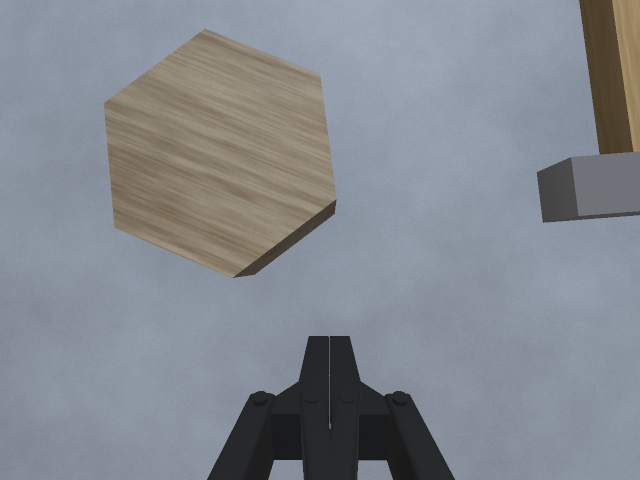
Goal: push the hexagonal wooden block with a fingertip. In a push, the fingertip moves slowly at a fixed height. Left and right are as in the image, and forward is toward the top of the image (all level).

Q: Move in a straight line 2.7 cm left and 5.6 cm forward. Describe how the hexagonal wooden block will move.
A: It slides along with almost no turn.

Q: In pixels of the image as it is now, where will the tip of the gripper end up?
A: (262, 214)

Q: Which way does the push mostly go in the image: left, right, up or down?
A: up

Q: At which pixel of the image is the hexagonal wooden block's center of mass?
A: (232, 164)

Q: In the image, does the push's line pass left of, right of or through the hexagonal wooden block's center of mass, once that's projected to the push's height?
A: Through it
